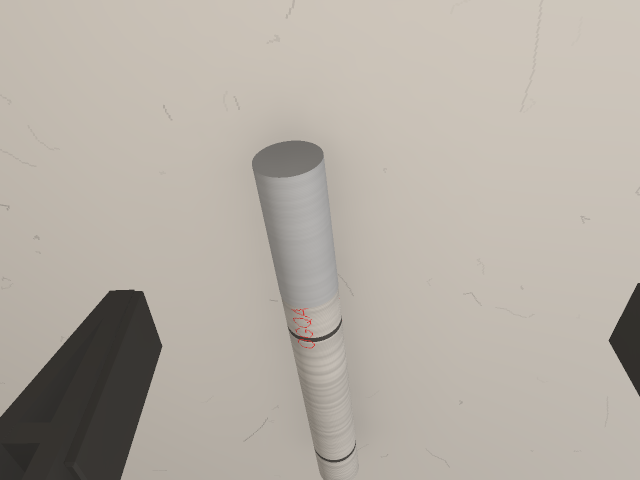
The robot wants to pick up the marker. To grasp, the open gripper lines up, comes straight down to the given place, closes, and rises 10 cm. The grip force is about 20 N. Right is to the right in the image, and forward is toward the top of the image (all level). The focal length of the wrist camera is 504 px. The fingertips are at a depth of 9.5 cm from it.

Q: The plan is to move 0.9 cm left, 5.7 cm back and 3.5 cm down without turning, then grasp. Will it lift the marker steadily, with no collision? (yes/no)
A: yes
